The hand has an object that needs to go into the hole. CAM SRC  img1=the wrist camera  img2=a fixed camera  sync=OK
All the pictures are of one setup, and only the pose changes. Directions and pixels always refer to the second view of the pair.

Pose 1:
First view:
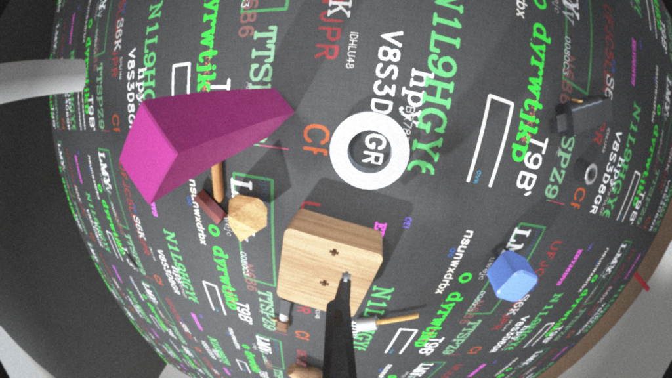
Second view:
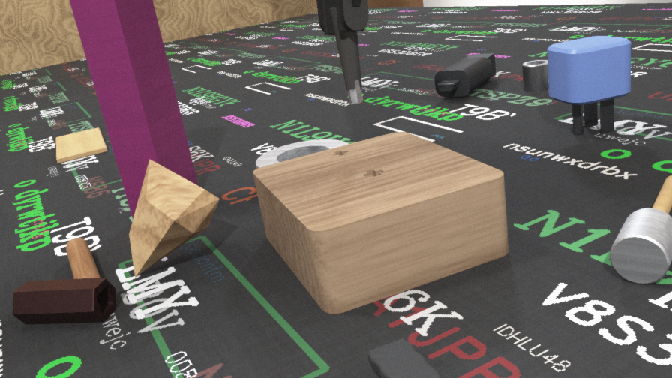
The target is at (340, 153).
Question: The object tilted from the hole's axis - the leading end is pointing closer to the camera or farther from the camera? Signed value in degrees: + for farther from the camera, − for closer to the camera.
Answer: 0
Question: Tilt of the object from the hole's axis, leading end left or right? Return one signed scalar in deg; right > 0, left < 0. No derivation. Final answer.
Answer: 0
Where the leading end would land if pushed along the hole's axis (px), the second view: (362, 146)

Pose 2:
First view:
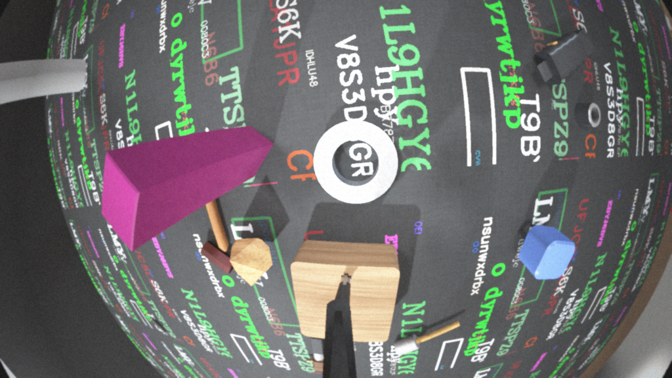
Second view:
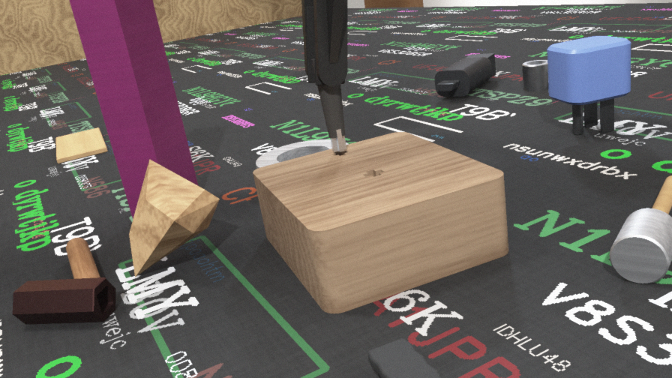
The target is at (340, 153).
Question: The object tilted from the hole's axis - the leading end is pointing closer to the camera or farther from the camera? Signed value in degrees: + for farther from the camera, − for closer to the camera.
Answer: 0
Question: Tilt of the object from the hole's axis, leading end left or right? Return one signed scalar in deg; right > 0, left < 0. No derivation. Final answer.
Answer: 0
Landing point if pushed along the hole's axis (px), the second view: (340, 153)

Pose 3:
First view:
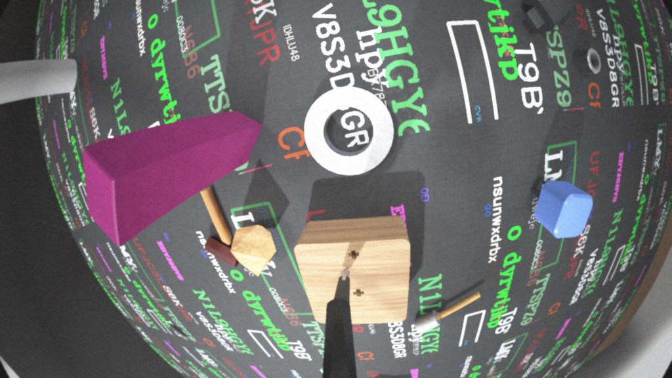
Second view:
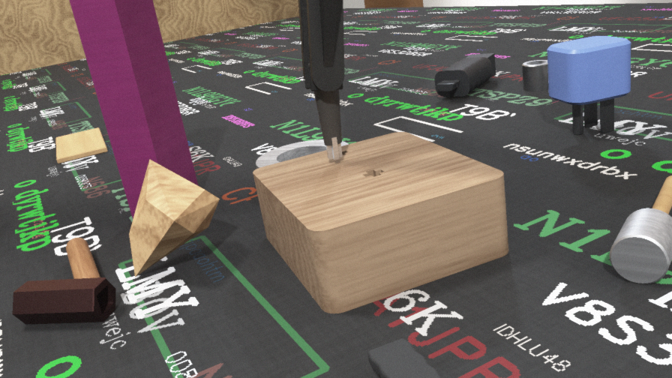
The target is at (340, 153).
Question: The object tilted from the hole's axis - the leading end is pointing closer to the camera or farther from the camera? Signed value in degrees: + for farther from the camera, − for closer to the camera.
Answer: 6
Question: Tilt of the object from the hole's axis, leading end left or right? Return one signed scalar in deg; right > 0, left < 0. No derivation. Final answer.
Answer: -2
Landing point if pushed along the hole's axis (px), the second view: (336, 163)

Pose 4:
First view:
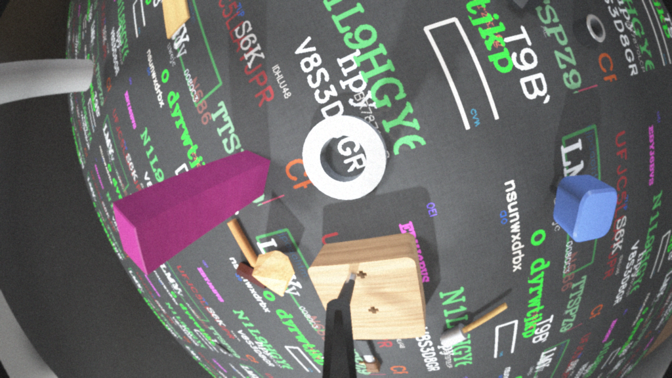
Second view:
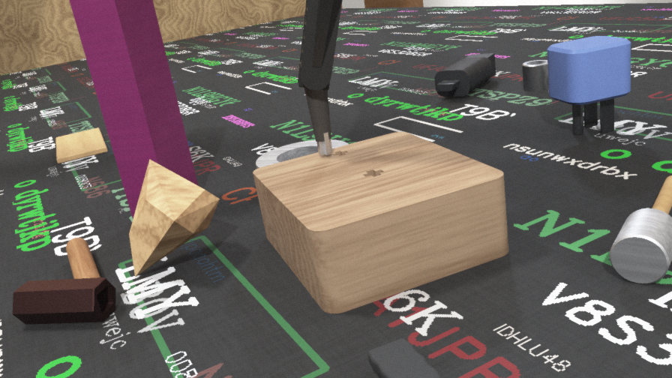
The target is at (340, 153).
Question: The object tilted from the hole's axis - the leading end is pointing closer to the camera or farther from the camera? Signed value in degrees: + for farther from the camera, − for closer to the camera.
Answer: 2
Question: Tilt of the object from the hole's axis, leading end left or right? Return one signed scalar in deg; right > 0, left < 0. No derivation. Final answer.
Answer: -1
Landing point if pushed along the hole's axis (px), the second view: (326, 156)
